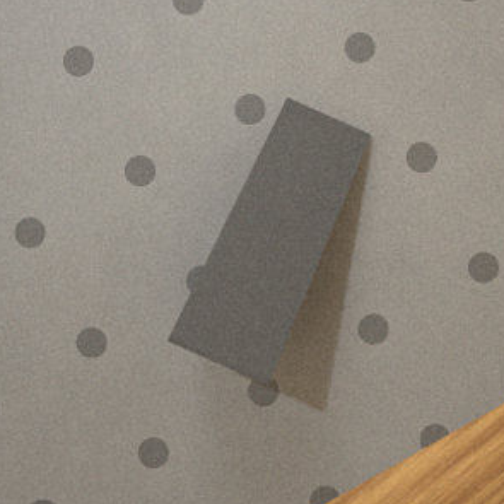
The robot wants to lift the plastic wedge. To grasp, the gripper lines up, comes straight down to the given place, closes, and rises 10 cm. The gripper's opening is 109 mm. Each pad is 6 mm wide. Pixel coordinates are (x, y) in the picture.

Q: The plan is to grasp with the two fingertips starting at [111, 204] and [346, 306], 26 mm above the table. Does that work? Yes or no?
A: Yes
